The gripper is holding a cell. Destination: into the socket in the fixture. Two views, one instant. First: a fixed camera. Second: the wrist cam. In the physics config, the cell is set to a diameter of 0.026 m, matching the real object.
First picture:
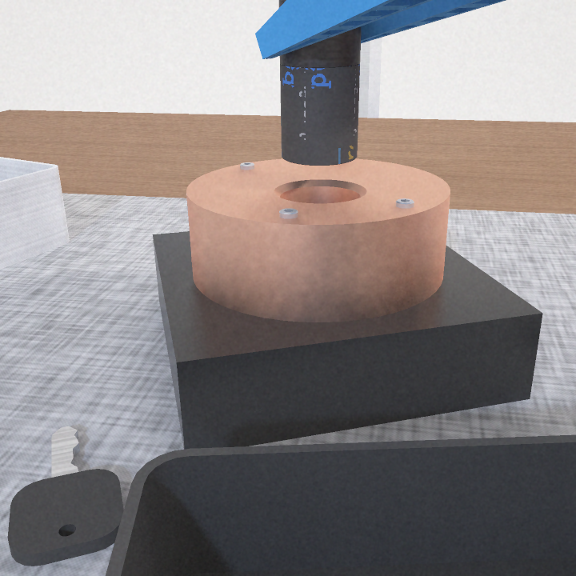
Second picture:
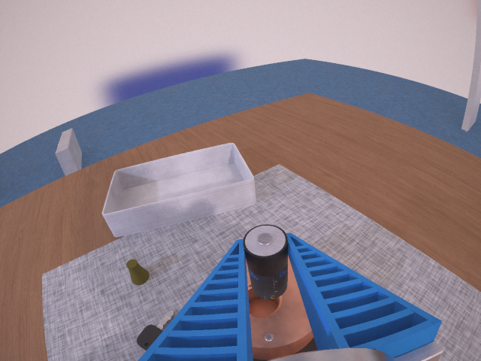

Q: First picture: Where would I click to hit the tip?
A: (319, 156)
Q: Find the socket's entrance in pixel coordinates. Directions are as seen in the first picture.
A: (320, 190)
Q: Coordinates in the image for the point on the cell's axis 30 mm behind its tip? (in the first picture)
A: (319, 65)
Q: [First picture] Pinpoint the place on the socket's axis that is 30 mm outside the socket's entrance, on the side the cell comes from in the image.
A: (320, 98)
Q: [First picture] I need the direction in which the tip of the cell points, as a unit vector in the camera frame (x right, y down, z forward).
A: [0.01, 0.91, 0.42]
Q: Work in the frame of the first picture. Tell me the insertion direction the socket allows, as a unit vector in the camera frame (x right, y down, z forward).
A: [0.01, 0.92, 0.39]
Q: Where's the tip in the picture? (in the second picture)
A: (269, 284)
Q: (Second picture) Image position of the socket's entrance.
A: (261, 299)
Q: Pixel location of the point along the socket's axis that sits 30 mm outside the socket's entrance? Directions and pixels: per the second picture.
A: (258, 276)
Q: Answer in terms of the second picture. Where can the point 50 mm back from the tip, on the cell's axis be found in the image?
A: (265, 240)
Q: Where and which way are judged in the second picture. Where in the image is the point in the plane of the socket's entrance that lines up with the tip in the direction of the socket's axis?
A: (269, 290)
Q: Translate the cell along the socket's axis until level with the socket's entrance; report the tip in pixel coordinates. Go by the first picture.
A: (319, 183)
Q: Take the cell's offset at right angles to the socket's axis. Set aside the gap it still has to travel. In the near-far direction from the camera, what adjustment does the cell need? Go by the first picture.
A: Move it nearer the camera.
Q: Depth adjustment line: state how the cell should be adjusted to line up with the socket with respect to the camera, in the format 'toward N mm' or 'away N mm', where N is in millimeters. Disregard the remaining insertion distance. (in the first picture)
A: toward 9.7 mm
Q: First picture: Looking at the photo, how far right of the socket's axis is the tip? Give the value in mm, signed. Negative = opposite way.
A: -0.4
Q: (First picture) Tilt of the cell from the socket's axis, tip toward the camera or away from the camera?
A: Away
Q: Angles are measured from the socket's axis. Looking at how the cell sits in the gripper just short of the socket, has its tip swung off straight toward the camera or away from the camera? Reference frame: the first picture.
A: Its tip has swung 2.0° away from the camera.
